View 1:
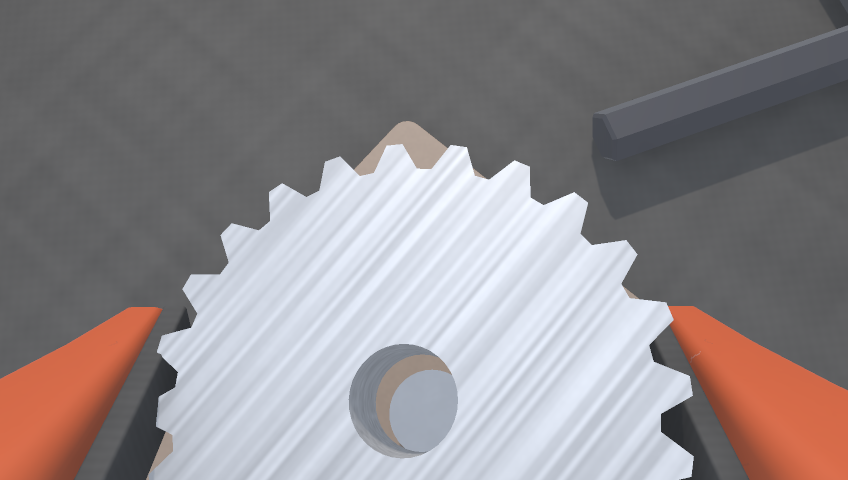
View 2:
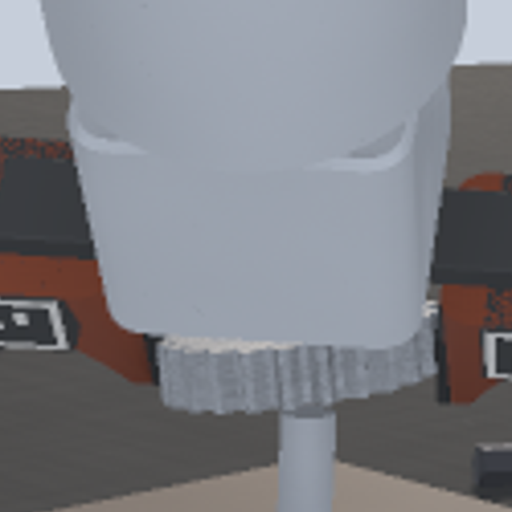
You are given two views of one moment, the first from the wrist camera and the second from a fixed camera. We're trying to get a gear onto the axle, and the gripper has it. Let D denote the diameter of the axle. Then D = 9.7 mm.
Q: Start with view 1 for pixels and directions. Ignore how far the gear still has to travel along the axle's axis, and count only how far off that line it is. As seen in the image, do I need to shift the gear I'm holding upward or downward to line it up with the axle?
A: downward

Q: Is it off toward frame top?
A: Yes

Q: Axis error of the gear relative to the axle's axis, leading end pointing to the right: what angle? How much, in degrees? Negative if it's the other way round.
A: 8

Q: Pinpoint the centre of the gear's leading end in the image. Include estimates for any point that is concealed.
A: [421, 402]

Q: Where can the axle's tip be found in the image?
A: [432, 413]

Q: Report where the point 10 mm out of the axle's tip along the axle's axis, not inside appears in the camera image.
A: [431, 413]

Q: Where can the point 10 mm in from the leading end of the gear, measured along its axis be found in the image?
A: [404, 400]

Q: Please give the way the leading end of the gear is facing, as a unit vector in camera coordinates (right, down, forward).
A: [0.16, 0.26, 0.95]

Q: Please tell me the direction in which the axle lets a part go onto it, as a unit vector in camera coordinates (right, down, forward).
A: [0.01, 0.26, 0.97]

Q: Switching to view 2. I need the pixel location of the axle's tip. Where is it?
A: [308, 412]

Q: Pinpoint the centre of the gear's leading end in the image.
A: [304, 380]

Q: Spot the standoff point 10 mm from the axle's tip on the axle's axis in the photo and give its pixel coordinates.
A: [311, 358]

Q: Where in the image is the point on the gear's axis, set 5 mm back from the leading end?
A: [302, 354]

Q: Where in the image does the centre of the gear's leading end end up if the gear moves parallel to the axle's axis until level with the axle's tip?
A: [303, 410]

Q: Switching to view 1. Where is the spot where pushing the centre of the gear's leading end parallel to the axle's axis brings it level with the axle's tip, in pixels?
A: [422, 403]
